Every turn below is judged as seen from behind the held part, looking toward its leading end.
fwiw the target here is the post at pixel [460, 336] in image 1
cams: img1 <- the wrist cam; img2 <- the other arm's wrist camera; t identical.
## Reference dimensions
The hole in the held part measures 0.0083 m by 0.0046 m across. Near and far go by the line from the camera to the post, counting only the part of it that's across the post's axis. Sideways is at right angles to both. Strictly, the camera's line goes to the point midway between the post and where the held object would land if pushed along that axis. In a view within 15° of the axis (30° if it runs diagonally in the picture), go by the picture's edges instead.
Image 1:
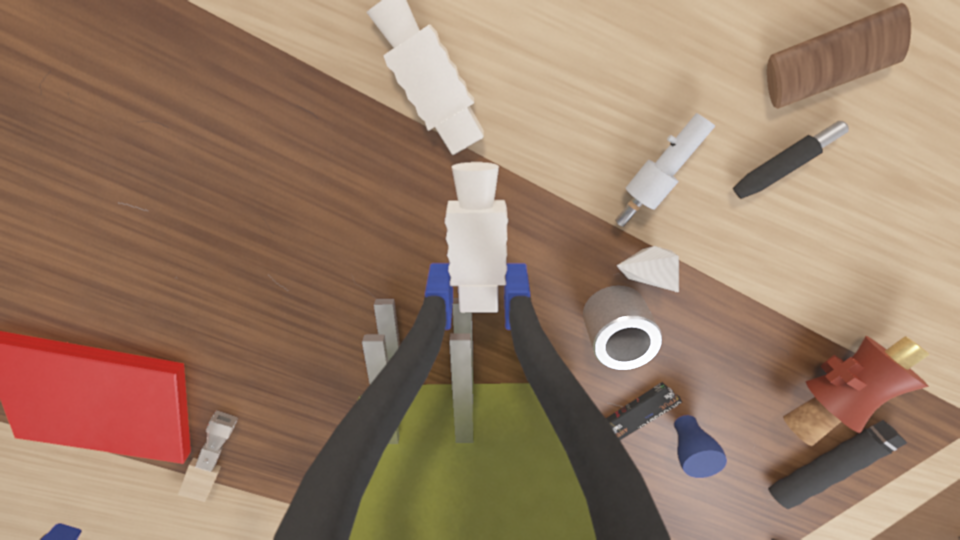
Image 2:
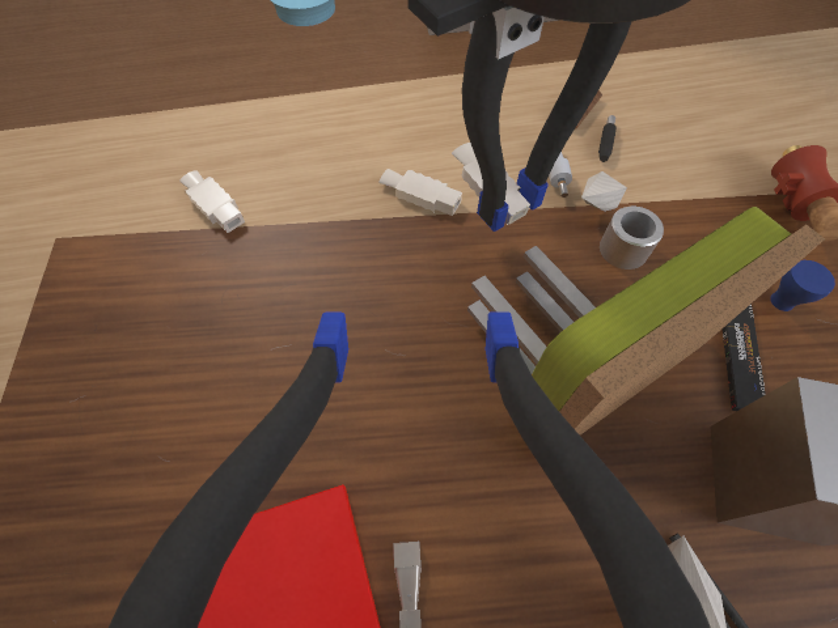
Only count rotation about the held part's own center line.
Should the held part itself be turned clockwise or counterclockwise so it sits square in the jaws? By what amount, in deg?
0°
